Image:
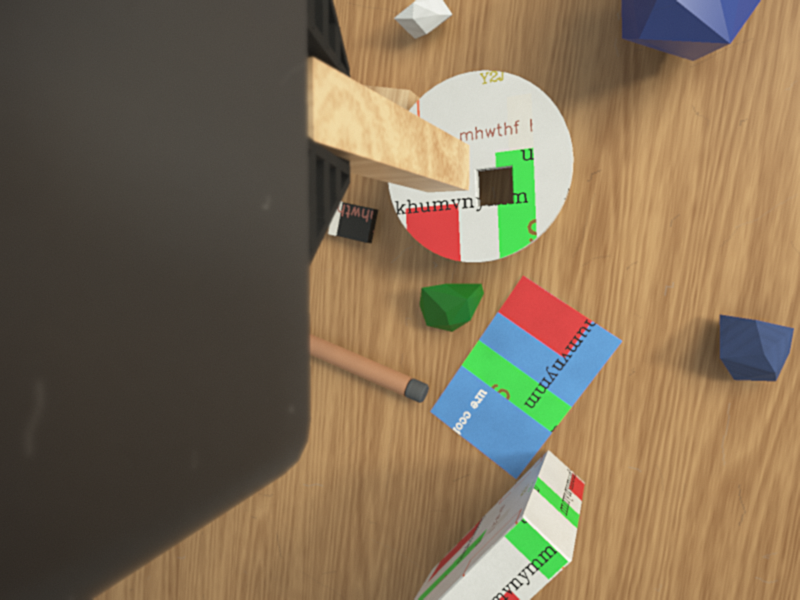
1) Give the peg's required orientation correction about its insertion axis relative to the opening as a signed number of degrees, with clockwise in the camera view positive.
-3°

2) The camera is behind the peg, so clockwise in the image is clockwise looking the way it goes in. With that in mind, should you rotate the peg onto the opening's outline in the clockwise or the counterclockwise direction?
Rotate it in the counterclockwise direction.

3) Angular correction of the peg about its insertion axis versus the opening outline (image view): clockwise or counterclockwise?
counterclockwise

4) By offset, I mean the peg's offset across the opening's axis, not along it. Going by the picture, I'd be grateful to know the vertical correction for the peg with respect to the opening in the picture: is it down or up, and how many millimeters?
Up, 0.8 mm

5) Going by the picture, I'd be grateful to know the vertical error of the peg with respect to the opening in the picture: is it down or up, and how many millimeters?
Down, 0.8 mm

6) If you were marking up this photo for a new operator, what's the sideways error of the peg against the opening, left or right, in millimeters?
Left, 3.5 mm

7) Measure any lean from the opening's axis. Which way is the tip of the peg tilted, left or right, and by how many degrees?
Right, 3 degrees

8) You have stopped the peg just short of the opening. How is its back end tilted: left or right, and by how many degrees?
Left, 3°

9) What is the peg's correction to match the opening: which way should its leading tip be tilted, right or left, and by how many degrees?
Left, 3 degrees
